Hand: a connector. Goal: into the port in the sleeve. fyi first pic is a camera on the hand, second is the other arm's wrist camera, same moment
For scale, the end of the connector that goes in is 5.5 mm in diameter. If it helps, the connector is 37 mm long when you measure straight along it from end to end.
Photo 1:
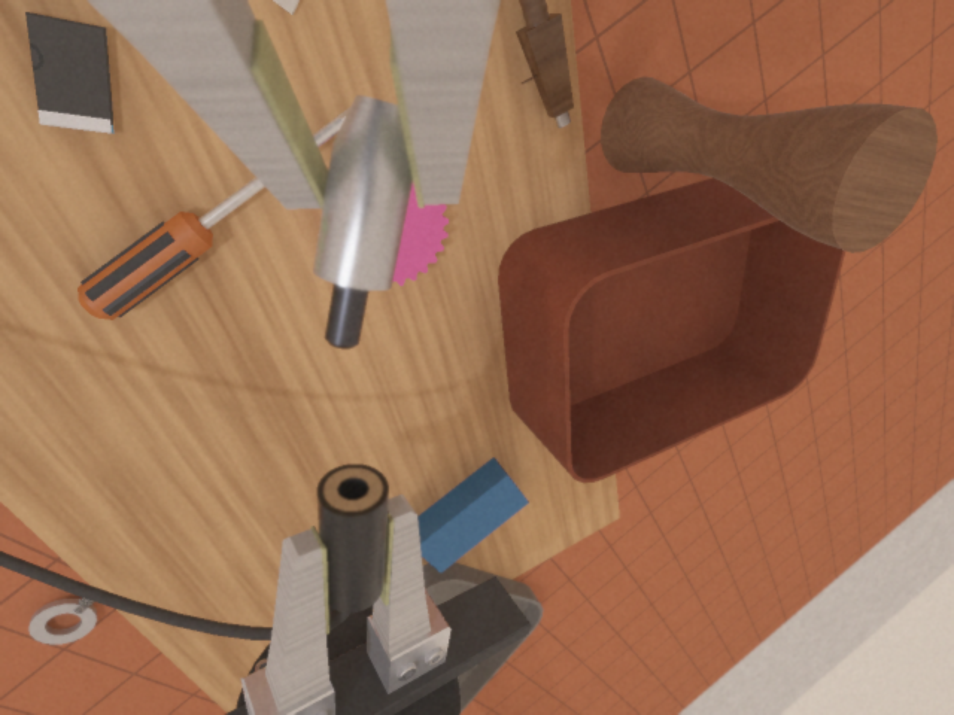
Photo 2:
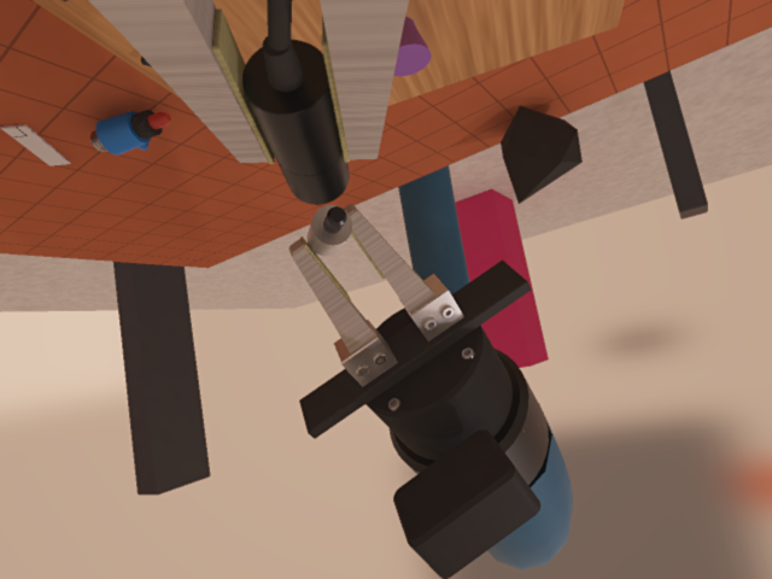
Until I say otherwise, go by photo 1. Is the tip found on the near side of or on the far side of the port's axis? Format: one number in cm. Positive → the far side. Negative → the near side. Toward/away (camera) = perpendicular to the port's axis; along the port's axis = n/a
+0.37

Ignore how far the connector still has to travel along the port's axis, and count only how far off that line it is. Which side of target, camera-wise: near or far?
Far.

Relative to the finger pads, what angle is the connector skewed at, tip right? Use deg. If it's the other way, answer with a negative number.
-16

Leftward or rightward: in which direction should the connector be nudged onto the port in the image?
Rightward

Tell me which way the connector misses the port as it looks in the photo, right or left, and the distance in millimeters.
Left, 2.0 millimeters

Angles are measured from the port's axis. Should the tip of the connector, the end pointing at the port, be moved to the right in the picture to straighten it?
Yes

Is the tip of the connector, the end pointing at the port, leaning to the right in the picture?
No

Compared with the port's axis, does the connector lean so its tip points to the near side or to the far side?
Near side

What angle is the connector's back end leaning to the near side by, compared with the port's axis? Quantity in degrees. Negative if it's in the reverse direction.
-14
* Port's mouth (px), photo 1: (353, 488)
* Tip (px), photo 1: (341, 344)
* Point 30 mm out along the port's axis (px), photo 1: (354, 355)
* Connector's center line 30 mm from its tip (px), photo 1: (375, 151)
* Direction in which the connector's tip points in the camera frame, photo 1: [-0.24, 0.92, 0.31]
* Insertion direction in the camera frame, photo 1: [-0.13, 0.81, 0.57]
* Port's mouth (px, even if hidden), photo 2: (318, 175)
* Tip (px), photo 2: (337, 215)
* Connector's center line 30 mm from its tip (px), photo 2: (325, 238)
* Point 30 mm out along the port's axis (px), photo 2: (335, 230)
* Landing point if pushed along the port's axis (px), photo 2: (320, 157)
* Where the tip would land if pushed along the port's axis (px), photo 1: (342, 474)

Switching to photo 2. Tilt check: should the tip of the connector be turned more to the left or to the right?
left

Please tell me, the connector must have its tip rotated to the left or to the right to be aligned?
To the left.
